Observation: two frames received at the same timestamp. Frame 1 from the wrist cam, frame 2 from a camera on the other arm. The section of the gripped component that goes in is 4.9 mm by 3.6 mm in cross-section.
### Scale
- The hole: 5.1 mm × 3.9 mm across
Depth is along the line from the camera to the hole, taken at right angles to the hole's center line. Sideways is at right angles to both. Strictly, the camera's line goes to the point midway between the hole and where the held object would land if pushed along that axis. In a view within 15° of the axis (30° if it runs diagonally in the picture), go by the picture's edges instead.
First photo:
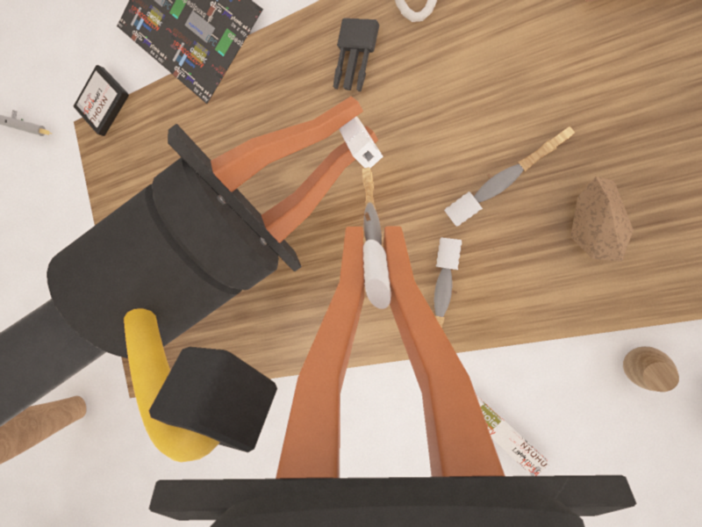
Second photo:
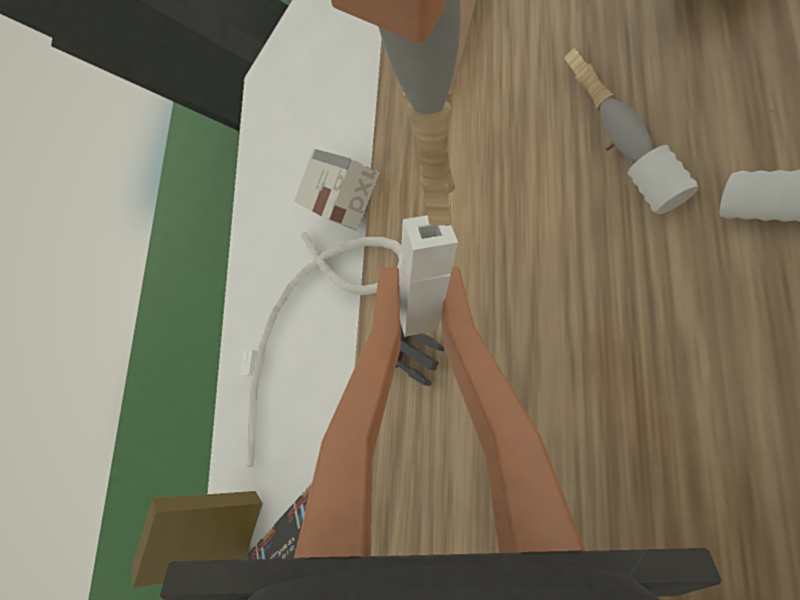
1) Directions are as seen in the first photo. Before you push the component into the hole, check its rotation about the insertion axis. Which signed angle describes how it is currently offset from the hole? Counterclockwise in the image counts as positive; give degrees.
-23.5°
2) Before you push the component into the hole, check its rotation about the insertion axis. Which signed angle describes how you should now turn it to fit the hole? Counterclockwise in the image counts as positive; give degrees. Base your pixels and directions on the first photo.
+23.5°
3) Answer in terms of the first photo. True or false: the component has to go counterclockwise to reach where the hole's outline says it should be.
True.
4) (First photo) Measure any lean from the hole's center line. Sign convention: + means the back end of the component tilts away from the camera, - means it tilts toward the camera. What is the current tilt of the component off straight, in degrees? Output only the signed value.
-10.8
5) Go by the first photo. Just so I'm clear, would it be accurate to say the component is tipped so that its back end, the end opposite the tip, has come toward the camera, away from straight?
Yes
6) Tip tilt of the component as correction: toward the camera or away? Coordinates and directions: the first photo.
As correction, the tip should be tilted 10.8° toward the camera.
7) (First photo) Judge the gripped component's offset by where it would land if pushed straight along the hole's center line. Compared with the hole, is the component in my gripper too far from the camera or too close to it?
It's too far from the camera.
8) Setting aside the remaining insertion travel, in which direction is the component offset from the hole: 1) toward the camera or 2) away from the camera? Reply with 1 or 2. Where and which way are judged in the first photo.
2
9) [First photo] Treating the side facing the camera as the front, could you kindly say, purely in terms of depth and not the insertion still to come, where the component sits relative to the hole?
Behind it
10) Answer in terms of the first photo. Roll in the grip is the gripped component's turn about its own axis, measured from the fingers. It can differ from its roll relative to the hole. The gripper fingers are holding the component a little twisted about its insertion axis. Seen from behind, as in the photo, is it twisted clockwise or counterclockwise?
Counterclockwise
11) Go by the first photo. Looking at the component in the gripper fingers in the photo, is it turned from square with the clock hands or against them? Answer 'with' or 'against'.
against
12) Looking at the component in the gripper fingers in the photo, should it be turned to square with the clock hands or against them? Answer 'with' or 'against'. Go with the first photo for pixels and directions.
with
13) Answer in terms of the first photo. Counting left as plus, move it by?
-3.9 mm
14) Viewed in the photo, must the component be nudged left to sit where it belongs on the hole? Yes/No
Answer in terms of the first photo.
No
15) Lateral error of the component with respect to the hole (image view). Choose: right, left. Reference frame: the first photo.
Left
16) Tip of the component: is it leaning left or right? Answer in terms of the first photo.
Right.
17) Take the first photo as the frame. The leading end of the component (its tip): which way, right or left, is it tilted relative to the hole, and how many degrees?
Right, 9.9°
